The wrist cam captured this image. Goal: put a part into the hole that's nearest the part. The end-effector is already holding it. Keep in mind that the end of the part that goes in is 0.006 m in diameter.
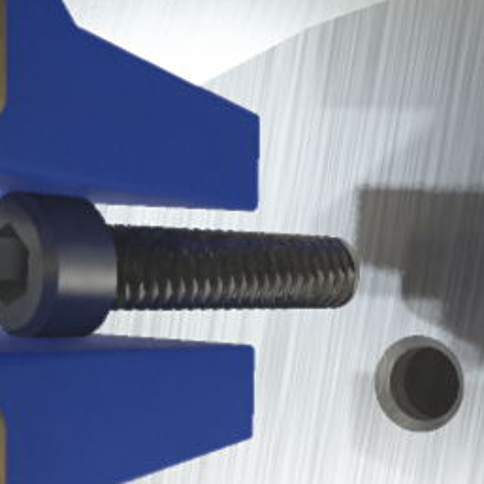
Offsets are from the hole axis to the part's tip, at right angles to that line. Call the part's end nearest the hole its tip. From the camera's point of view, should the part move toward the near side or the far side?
Toward the near side.

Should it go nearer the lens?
Yes

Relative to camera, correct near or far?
Near

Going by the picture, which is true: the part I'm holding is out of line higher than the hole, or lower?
higher

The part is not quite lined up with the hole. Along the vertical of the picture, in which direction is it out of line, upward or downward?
Upward

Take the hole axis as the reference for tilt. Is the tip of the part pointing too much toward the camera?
Yes

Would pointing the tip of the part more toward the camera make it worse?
Yes
